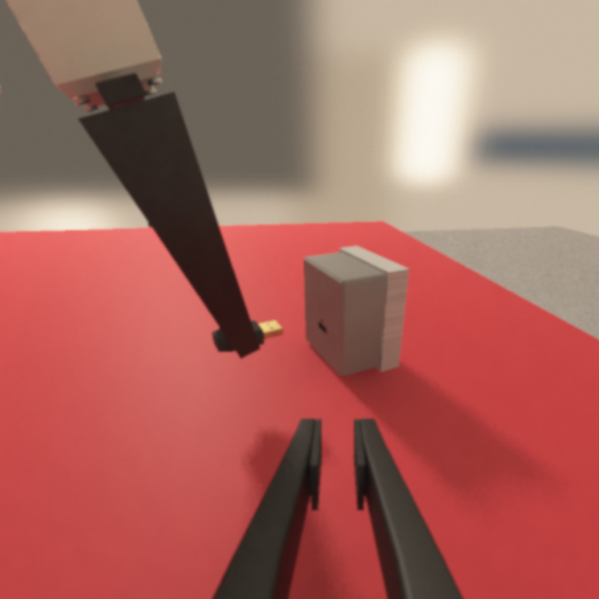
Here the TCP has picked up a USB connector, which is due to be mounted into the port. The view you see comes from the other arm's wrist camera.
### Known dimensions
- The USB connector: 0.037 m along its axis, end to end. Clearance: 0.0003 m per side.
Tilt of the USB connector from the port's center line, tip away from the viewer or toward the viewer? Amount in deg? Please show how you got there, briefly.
If it were straight, the USB connector would be seen about 74° from end-on
It's seen about 72° from end-on
Its rear end leans 74 - 72 = 2° toward the viewer, so its tip points away from the viewer
Answer: 2° away
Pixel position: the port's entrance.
(322, 327)
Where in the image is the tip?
(279, 327)
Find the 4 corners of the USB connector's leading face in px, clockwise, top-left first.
(275, 320), (282, 328), (283, 335), (275, 326)
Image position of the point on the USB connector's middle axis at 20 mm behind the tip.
(246, 334)
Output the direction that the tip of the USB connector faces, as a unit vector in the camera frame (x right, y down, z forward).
[0.87, -0.21, 0.45]
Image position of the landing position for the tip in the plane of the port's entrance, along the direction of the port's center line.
(330, 316)
